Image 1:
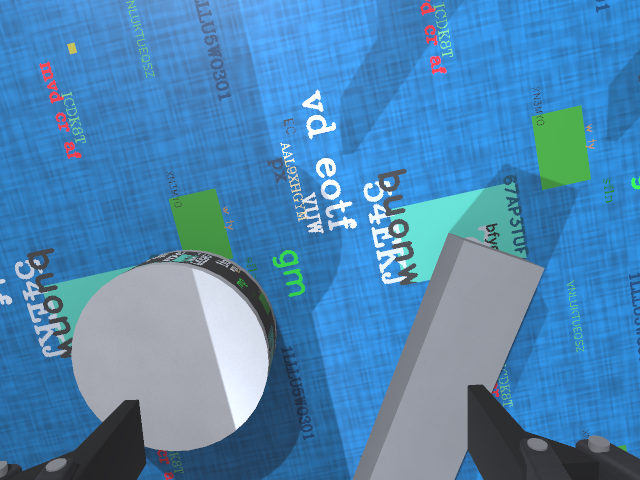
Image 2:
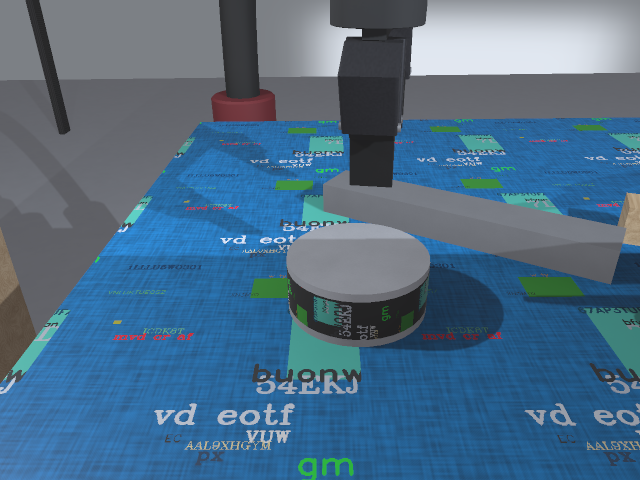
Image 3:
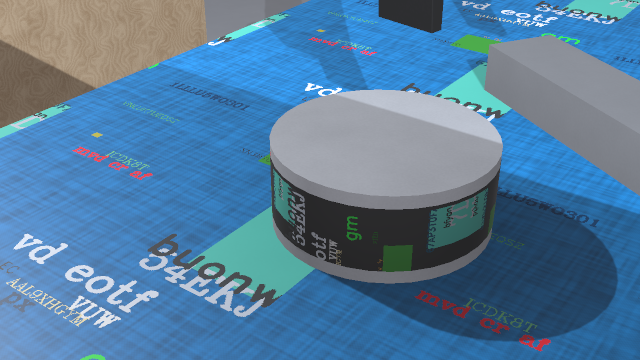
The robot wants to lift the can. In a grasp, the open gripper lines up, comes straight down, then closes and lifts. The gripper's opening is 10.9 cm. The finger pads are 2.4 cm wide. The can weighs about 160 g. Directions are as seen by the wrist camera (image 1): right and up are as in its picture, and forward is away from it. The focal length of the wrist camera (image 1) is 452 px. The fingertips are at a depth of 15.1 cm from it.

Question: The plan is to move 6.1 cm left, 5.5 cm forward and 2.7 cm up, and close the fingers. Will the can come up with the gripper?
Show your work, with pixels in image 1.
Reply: Open fingertips: (55, 321) and (293, 310)
Their height above the table: 2.1 cm
Way in: clear.
The fingers overlap it by 1.4 cm from their tips.
Width at the pads: 8.3 cm
Once gripped, the pads press on it about 10° from head-on.
Weight: about 160 g
Center of mass: (182, 345), 1.5 cm horizontally from the middle of where it's gripped
The pads can hold that.
Answer: Yes
